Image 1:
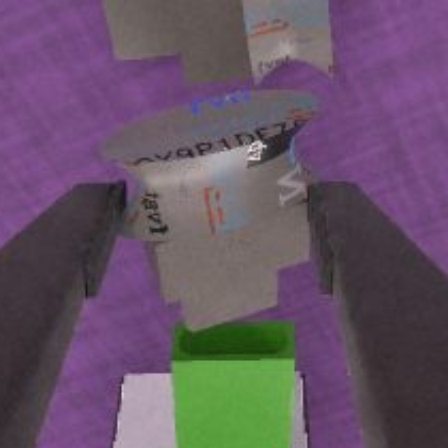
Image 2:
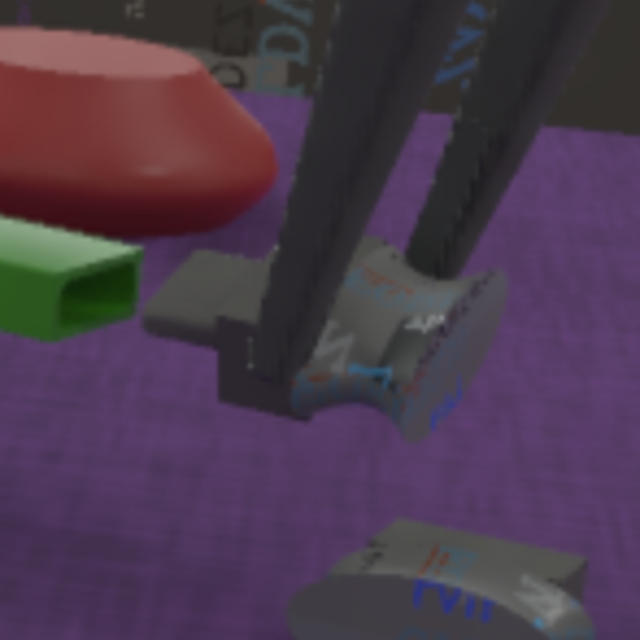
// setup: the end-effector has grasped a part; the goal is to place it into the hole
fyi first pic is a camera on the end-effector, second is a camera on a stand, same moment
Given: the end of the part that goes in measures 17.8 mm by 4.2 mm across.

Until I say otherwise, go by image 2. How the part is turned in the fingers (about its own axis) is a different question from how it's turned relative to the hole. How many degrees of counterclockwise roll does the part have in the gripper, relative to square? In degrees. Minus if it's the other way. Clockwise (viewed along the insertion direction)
+19
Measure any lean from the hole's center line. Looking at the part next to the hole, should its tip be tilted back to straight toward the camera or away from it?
Its tip should be tilted back away from the camera.
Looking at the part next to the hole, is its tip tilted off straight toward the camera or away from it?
Its tip is tilted off toward the camera.
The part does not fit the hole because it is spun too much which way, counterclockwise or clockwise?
counterclockwise
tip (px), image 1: [231, 311]
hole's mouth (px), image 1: [233, 340]
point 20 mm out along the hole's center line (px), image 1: [232, 261]
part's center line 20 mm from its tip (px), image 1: [223, 224]
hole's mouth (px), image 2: [97, 295]
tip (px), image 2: [170, 290]
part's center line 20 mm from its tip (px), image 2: [310, 321]
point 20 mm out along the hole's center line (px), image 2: [230, 326]
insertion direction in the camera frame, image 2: [-0.87, -0.18, 0.45]
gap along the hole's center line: 11 mm
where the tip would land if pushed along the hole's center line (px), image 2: [100, 274]
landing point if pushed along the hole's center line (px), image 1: [232, 352]
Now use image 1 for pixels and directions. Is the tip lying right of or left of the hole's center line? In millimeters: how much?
0 mm
